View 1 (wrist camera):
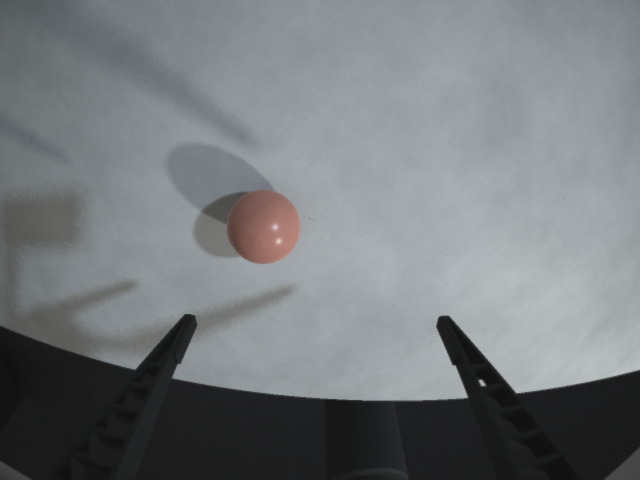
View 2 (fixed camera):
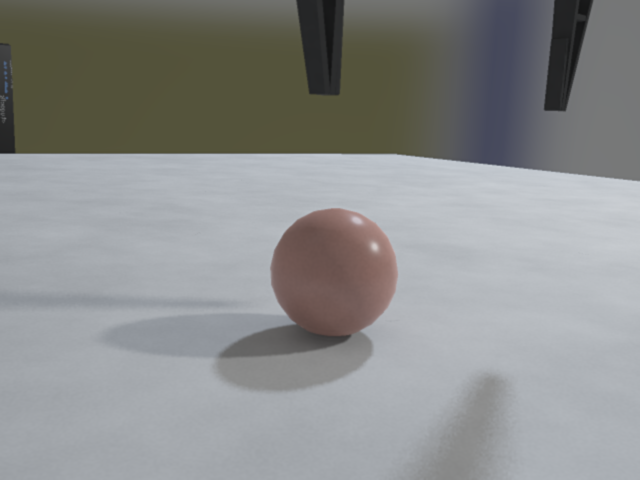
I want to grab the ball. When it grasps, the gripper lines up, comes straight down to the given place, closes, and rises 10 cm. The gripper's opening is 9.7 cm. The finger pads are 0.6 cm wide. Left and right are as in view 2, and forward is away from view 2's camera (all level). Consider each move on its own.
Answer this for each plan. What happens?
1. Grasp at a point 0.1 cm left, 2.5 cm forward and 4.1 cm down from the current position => A finger hits the ball on the way in.
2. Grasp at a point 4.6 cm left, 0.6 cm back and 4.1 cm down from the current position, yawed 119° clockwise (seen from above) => It slips out as the fingers close.
